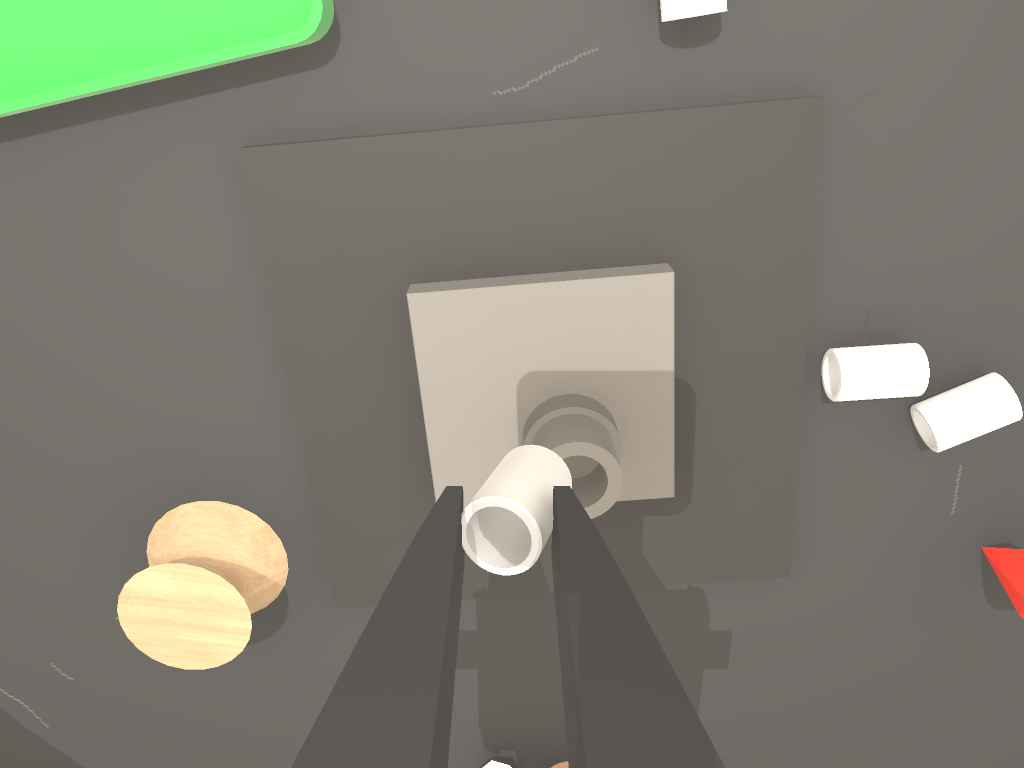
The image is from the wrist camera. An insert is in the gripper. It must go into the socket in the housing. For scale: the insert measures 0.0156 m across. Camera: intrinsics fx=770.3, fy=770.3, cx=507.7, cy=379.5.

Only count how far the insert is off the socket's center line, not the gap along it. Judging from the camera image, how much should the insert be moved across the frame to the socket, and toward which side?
10 mm toward the right

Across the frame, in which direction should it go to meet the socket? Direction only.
right

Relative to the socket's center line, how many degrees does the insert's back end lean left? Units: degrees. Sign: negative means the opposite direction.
16

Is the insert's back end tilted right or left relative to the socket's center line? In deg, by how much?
16 deg left

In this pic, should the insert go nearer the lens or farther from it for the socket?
Farther

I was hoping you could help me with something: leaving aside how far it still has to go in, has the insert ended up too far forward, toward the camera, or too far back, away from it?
forward

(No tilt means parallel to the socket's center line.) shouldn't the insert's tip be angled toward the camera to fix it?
yes

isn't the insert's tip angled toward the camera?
no

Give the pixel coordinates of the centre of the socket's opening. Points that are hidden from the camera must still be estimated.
(577, 482)

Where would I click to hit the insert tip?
(534, 480)

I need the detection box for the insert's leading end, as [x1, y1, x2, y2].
[498, 444, 572, 514]

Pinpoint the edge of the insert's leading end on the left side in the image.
(499, 479)

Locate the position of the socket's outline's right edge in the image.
(607, 479)

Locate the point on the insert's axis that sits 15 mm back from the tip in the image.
(513, 513)

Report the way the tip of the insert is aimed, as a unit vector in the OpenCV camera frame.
[0.30, -0.30, 0.91]

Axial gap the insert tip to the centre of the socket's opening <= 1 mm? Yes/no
No

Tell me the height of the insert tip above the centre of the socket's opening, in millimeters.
37

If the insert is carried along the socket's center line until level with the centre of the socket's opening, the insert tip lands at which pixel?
(530, 405)

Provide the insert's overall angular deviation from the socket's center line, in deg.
18
